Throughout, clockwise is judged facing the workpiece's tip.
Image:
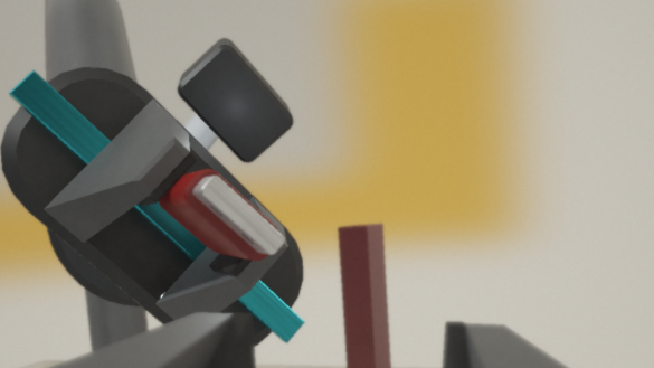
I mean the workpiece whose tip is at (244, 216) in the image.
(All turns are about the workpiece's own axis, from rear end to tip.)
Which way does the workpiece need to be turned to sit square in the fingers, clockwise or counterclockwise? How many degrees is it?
clockwise, 2.0 degrees

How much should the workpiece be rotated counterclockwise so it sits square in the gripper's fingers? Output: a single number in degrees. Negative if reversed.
-2.0
